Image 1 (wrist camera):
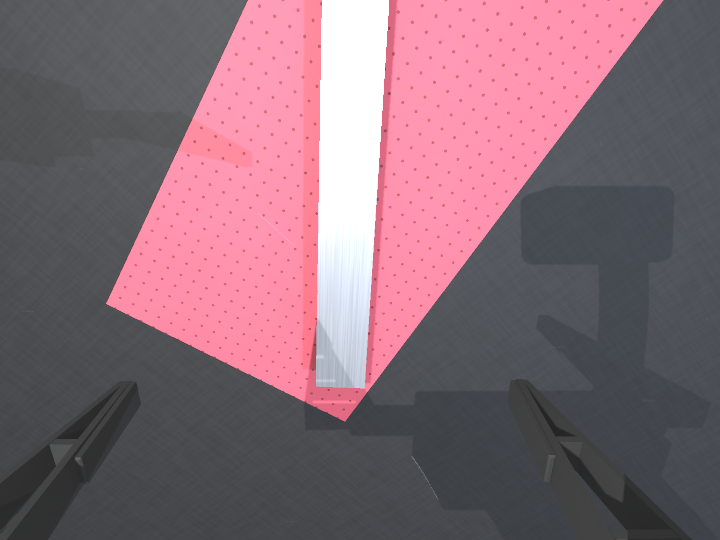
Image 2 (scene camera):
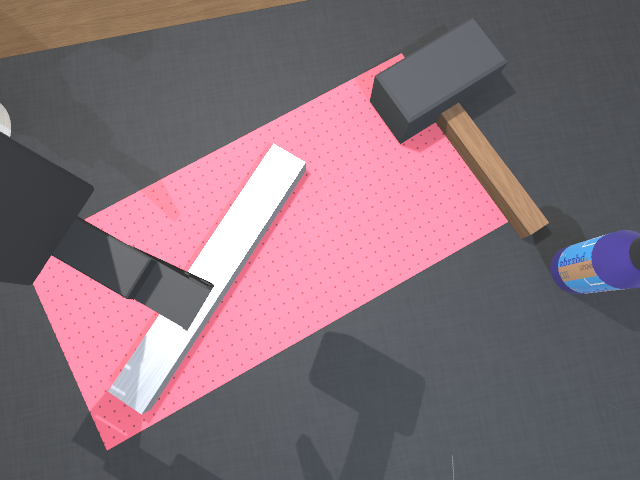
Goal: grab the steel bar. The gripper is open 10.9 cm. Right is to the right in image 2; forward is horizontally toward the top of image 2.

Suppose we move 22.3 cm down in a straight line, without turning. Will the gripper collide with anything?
Yes
